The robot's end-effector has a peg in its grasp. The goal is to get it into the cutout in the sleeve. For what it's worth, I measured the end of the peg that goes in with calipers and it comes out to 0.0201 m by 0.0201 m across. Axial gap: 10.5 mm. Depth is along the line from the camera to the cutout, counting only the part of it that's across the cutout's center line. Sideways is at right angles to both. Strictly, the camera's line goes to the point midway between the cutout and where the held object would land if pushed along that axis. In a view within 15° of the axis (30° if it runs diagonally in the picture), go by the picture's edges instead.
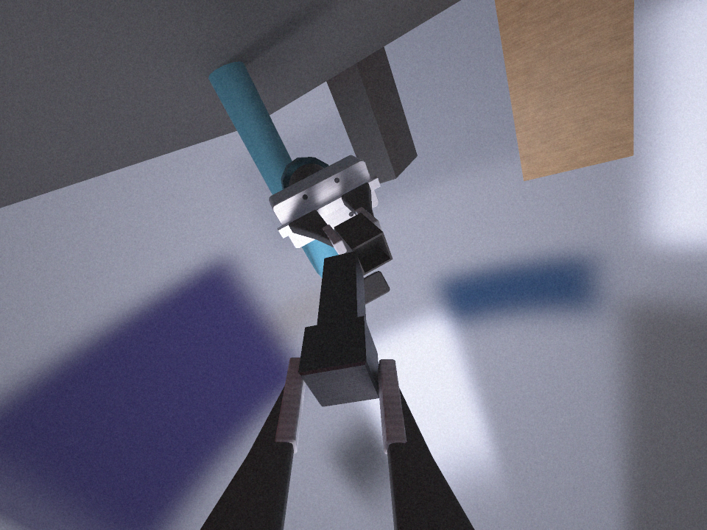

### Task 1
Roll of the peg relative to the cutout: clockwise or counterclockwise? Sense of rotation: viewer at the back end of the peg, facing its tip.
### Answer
clockwise
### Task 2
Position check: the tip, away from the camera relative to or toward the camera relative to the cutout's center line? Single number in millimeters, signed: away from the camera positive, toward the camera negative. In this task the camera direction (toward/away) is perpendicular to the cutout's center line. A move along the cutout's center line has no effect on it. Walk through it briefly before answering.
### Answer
Tip at [344, 266], cutout at [373, 254]
Gap along the axis ≈ 10.5 mm
Pushed straight in, it lands at [339, 259]
Its miss has a component of 17.4 px toward the camera
Scale that way ≈ 1.21 px/mm
Offset = 17.4 / 1.21 = 14.4 mm
=> -14.4
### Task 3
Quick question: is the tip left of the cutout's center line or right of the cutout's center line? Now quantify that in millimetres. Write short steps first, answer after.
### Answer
Tip at [344, 266], cutout at [373, 254]
Gap along the axis ≈ 10.5 mm
Pushed straight in, it lands at [339, 259]
Its miss has a component of 29.6 px left
Scale that way ≈ 1.48 px/mm
Offset = 29.6 / 1.48 = 20.0 mm
=> 20.0 mm left
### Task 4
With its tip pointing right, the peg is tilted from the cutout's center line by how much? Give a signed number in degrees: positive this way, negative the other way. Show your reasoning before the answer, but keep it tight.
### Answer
Tip at [344, 266]
50 mm back along its center line: [343, 328]
If it were straight, that would be at [376, 314]
The difference has a component of 35.1 px left
At about 1.99 px/mm, that's 35.1 / 1.99 = 17.6 mm
Its back end leans asin(17.6 / 50) = 21° that way, so its tip points right
=> 21
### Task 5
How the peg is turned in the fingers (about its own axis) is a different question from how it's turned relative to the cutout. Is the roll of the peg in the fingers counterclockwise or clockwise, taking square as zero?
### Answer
counterclockwise
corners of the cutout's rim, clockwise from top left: [354, 250], [381, 234], [390, 258], [364, 273]
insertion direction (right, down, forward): [-0.35, -0.47, 0.81]
